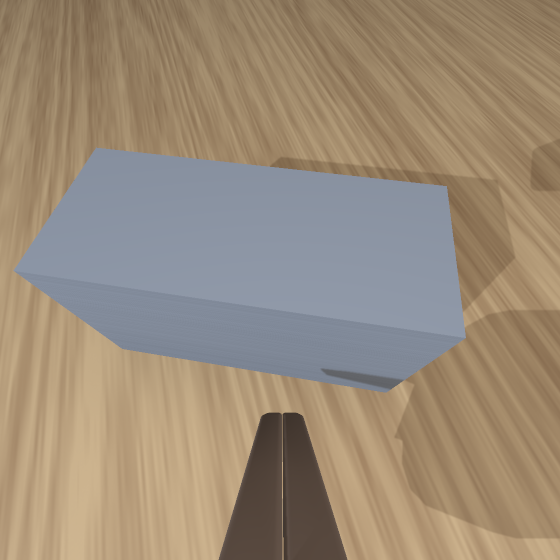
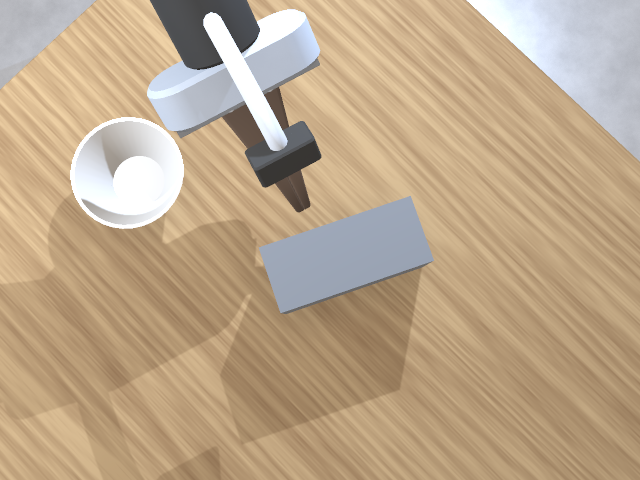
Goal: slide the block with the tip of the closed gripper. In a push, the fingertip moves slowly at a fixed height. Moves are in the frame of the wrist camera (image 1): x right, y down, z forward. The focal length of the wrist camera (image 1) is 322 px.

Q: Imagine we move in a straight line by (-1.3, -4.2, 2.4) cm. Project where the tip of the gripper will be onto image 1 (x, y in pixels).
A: (250, 293)

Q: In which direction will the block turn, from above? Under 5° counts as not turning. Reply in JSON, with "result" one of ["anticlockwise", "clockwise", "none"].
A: {"result": "none"}
